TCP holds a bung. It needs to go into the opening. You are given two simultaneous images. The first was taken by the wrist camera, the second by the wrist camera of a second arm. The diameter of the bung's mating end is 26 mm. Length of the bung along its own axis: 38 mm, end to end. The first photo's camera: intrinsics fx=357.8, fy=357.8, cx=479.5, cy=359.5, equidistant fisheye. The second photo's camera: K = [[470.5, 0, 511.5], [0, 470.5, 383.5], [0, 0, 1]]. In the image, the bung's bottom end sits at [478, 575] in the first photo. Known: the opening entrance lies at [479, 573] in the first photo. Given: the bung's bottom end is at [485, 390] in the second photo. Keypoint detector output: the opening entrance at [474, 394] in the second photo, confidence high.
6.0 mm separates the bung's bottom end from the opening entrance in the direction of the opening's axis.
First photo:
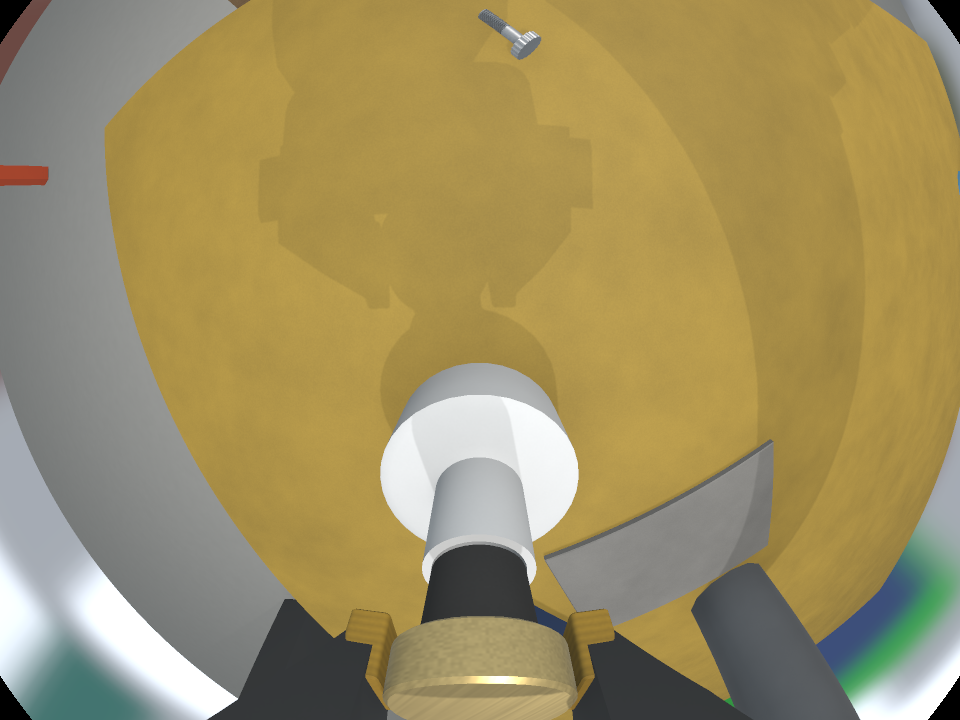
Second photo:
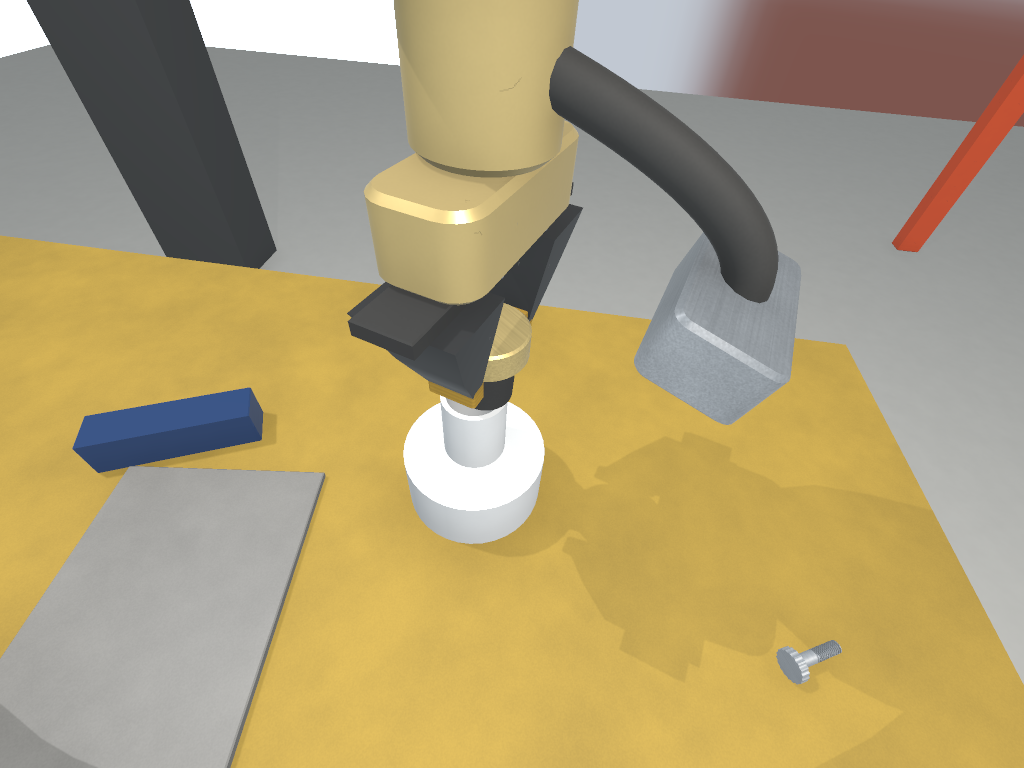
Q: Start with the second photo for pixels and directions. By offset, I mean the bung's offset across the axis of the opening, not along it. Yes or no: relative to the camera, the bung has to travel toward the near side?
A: No

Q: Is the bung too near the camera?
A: Yes
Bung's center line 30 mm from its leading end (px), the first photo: [479, 680]
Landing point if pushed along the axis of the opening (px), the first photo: [478, 559]
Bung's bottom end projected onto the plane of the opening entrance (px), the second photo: [485, 399]
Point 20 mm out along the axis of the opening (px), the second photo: [473, 363]
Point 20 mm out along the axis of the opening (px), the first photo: [479, 632]

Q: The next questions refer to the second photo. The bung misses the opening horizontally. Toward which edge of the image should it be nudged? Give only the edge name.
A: left
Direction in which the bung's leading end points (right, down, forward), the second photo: [-0.05, 0.68, 0.73]

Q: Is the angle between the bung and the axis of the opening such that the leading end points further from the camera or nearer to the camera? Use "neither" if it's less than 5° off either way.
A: neither
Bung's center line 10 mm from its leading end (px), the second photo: [486, 375]
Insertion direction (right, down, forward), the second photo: [-0.05, 0.69, 0.72]
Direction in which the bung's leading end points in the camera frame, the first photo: [-0.01, -0.28, 0.96]

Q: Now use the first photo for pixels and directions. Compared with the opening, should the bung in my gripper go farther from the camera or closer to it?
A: It should go farther from the camera.

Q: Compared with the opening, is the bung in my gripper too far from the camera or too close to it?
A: It's too close to the camera.
